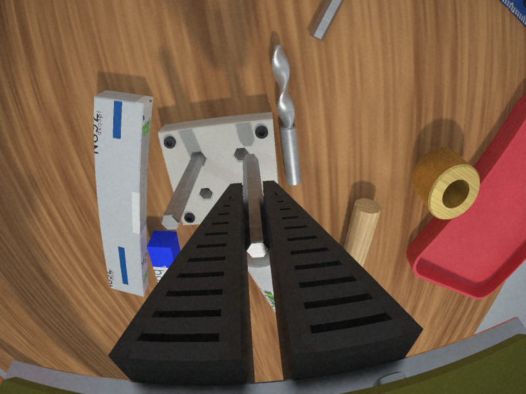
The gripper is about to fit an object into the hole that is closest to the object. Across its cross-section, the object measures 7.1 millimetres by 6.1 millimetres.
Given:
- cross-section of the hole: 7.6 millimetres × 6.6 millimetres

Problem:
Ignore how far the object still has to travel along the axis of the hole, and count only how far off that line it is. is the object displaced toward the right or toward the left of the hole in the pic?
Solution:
toward the right
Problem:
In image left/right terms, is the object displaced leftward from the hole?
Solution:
No
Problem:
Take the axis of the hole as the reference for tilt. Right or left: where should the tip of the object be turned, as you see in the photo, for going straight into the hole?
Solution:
right
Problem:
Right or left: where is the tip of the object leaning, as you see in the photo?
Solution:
left
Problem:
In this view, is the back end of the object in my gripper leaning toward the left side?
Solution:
No
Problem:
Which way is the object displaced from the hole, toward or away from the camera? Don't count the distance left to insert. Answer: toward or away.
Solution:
toward
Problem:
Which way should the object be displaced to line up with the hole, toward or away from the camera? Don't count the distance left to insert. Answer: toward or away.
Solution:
away
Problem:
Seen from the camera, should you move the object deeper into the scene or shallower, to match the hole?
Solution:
Deeper
